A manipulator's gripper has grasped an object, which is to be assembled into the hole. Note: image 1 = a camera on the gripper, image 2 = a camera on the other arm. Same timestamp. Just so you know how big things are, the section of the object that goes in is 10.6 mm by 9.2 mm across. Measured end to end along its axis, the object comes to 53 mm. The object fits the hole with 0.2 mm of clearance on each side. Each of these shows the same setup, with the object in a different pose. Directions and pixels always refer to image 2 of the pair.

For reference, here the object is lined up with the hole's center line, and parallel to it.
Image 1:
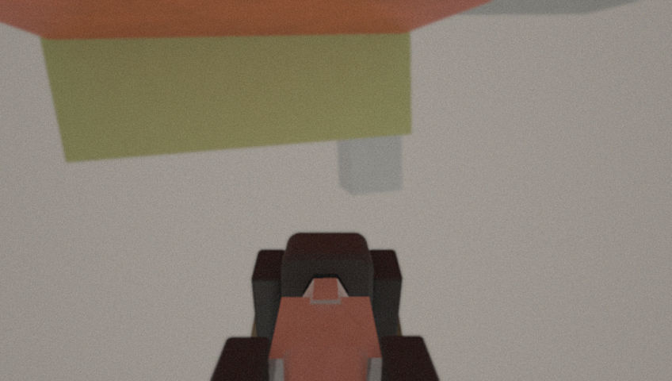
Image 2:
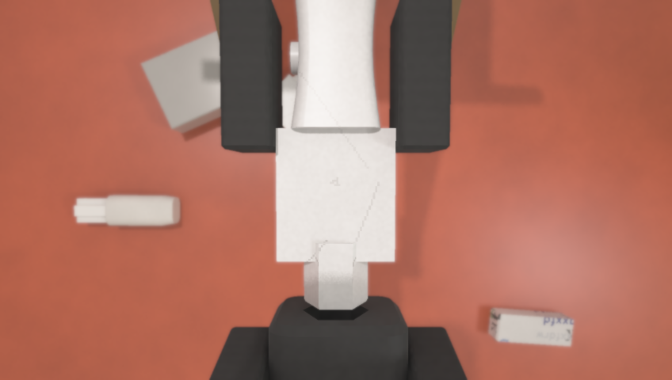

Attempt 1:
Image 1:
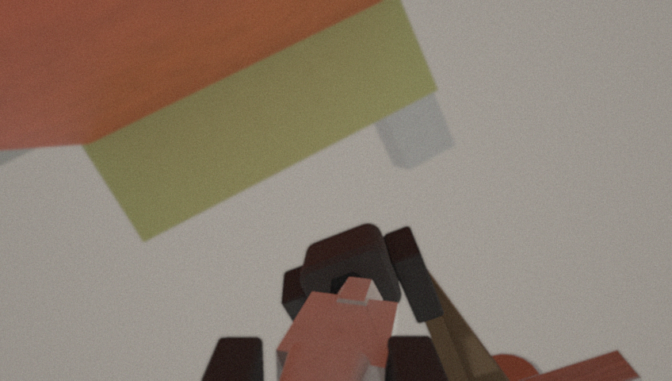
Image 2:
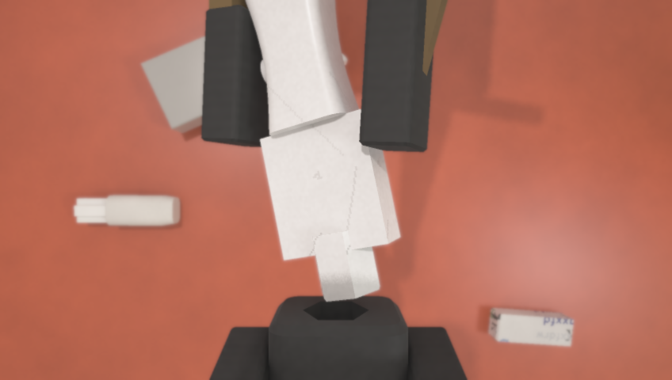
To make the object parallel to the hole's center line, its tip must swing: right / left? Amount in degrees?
left, 11 degrees
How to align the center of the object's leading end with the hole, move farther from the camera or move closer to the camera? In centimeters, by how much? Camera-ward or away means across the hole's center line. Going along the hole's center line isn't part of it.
0.0 cm
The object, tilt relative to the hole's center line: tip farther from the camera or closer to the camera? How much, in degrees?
closer, 5 degrees
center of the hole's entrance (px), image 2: [335, 310]

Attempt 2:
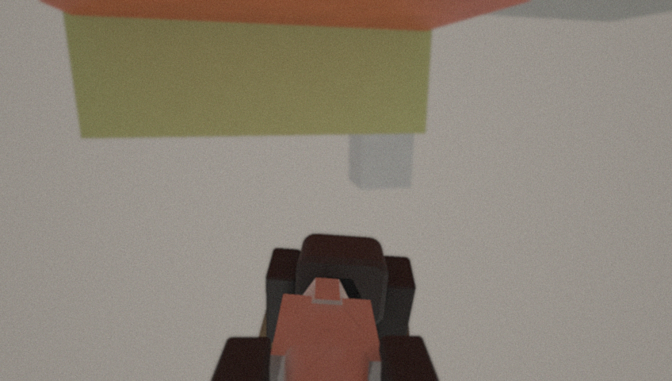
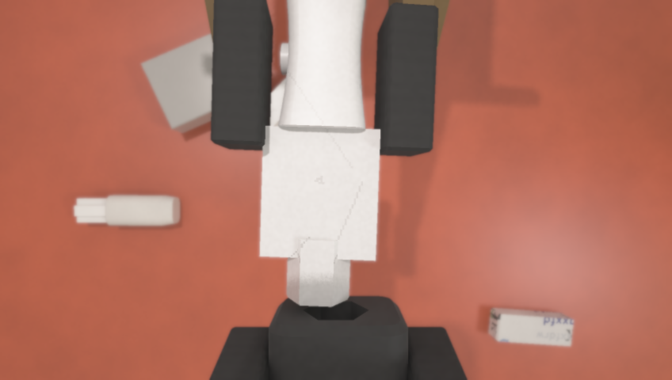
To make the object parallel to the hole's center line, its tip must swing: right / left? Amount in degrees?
right, 2 degrees
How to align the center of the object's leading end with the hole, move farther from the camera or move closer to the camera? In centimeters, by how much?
closer, 0.1 cm
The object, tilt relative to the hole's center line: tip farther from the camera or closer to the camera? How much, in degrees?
closer, 1 degree
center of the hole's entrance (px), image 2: [335, 310]

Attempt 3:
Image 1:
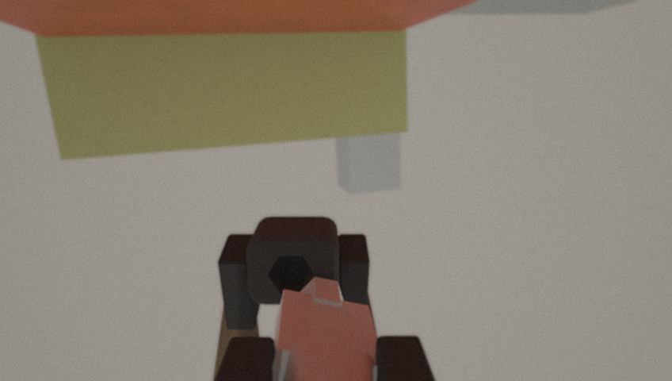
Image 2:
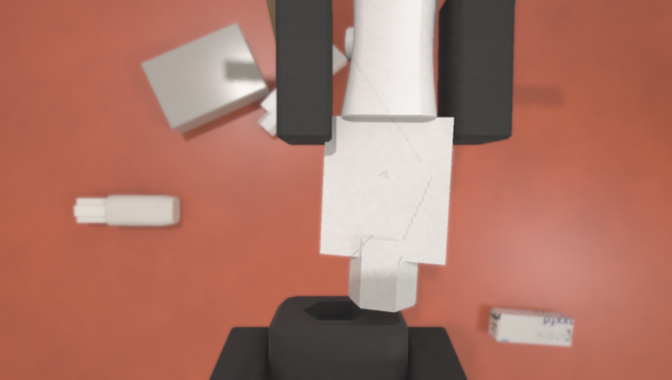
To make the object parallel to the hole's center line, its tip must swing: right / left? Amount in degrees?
right, 3 degrees
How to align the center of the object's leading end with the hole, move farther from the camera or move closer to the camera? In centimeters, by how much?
farther, 0.4 cm
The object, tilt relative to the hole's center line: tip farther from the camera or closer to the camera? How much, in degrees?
0 degrees
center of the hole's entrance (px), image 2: [335, 310]

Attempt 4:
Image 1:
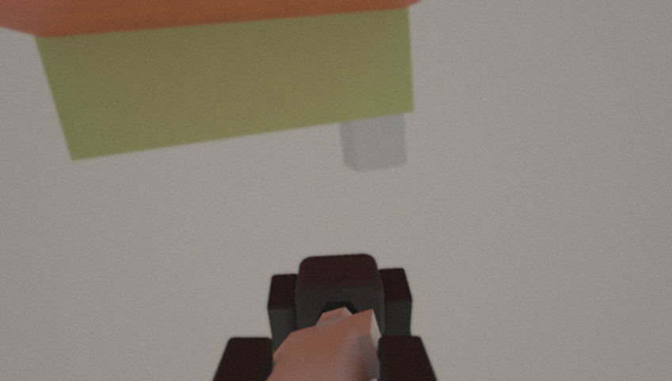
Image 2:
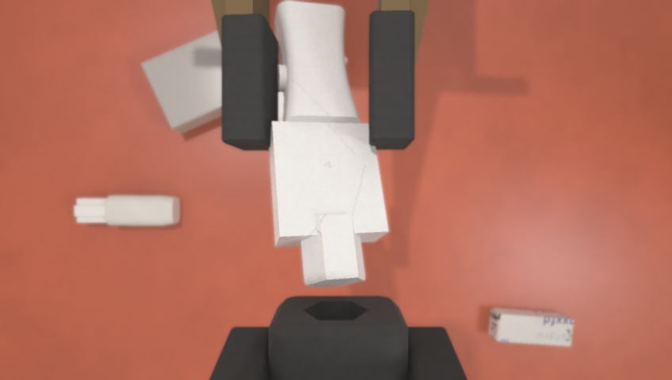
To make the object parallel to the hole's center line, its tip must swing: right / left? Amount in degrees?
left, 6 degrees
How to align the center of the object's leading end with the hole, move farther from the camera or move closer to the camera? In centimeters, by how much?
0.0 cm
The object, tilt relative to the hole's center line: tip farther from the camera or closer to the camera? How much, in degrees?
closer, 22 degrees
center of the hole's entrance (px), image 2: [335, 310]
